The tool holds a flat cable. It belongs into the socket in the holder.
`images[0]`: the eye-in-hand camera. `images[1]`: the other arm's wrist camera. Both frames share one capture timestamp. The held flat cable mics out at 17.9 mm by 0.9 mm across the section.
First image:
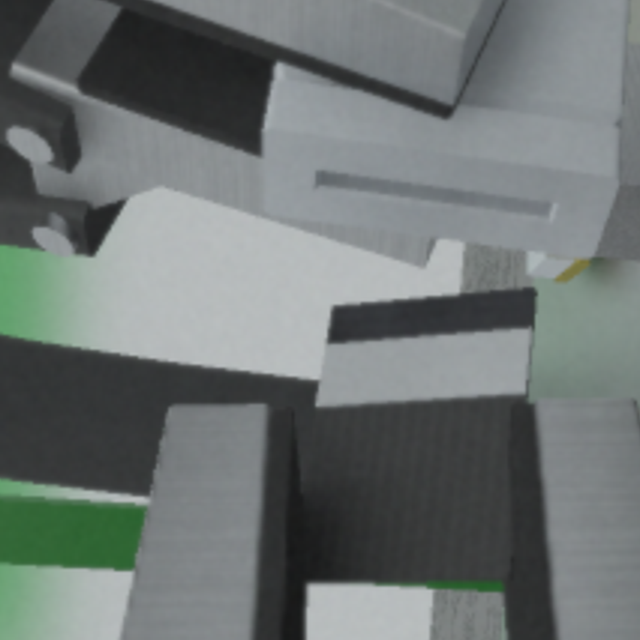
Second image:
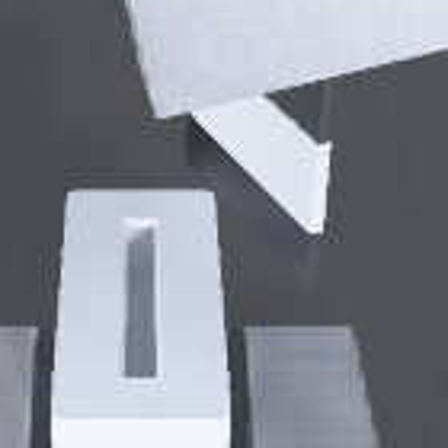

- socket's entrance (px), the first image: (435, 196)
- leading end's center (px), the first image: (432, 299)
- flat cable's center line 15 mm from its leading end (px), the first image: (412, 456)
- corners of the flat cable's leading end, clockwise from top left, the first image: (331, 305), (534, 286), (537, 292), (335, 311)
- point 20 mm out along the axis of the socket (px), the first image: (408, 411)
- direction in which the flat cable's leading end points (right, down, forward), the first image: [0.12, -0.90, 0.42]
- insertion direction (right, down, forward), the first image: [0.11, -0.90, 0.42]
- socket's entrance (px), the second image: (140, 292)
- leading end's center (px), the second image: (247, 220)
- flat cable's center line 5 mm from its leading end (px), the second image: (251, 152)
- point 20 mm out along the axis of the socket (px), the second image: (140, 12)
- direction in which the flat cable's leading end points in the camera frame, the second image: [0.00, 0.77, 0.63]
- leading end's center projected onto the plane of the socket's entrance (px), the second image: (244, 284)
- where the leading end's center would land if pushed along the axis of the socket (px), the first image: (438, 249)

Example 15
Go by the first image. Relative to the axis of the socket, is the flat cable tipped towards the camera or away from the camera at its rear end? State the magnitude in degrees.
0.1 deg away

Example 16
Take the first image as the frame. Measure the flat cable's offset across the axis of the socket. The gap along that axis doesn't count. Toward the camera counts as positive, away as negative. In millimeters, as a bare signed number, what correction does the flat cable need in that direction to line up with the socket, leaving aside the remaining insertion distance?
7.2

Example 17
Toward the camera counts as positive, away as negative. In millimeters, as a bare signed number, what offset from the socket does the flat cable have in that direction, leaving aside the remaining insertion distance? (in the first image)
-7.2

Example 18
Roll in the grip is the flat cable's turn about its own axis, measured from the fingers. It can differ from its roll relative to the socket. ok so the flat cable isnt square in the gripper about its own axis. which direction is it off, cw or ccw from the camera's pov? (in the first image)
ccw

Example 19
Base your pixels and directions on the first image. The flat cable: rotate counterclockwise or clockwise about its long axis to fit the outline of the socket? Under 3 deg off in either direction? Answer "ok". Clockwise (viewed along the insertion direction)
clockwise

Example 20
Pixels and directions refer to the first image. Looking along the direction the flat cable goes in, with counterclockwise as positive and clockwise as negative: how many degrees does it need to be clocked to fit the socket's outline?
-23.3°

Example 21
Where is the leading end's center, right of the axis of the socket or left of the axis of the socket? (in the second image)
right

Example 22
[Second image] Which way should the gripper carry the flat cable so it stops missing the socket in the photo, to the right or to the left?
It should carry it to the left.
